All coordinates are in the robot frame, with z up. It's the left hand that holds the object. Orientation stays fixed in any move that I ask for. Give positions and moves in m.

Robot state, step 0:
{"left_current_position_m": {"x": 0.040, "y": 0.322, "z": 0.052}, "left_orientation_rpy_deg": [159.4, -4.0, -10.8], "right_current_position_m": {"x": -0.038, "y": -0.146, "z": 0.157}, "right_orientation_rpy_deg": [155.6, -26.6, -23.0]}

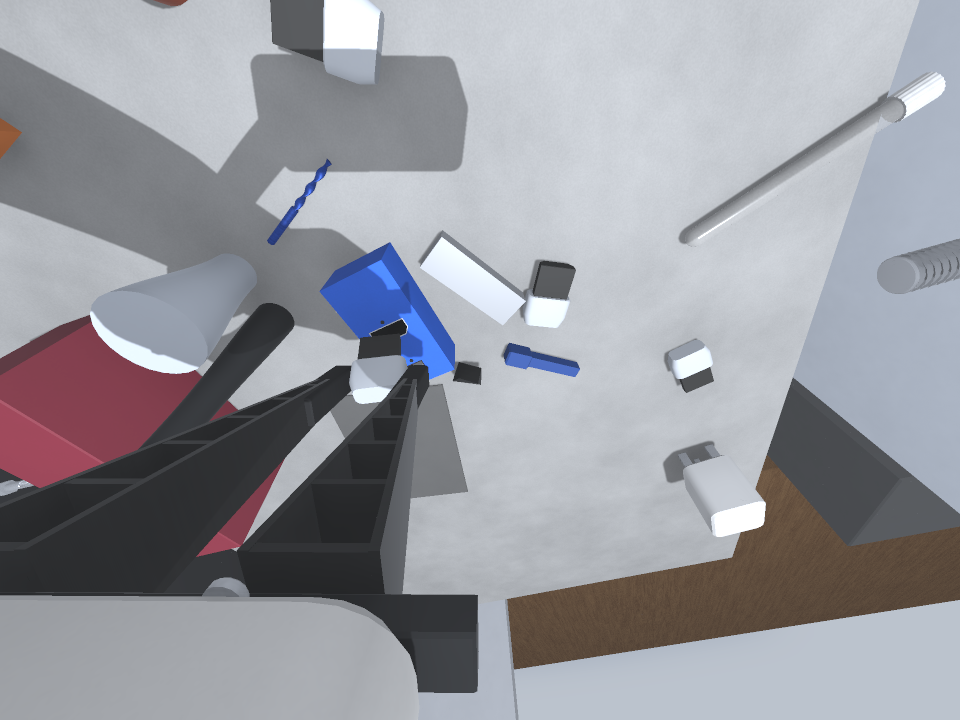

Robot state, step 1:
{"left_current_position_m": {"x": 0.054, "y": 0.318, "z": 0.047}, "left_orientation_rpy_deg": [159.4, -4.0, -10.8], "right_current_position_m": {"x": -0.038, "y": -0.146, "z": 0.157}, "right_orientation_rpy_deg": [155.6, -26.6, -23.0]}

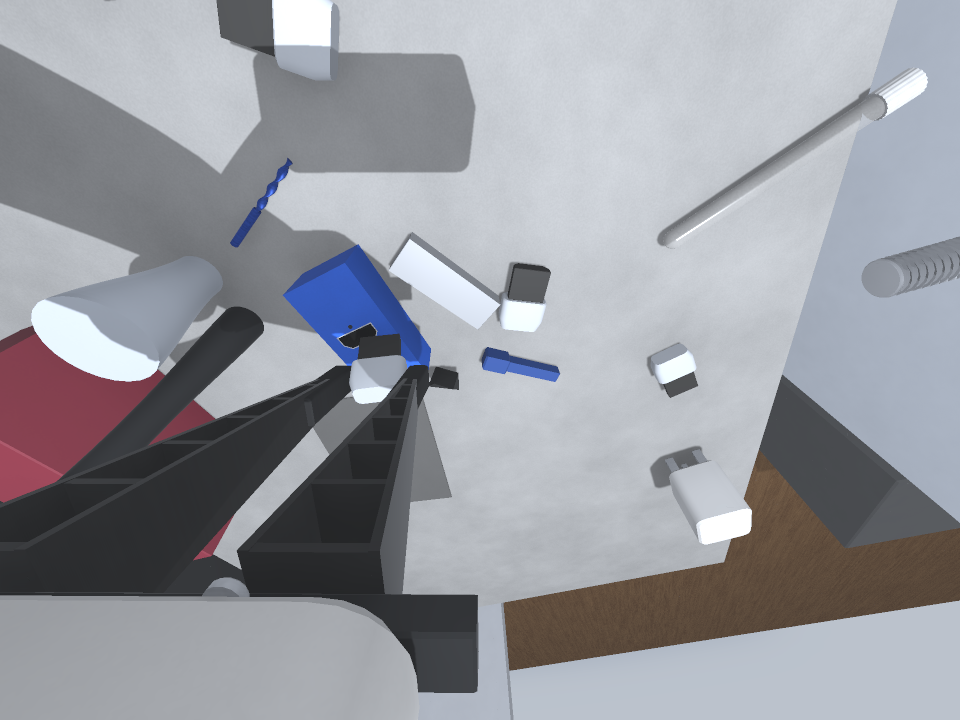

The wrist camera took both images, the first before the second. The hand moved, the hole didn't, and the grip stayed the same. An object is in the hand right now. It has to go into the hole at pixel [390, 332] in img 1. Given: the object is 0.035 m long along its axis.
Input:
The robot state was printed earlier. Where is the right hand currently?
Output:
{"x": -0.038, "y": -0.146, "z": 0.157}
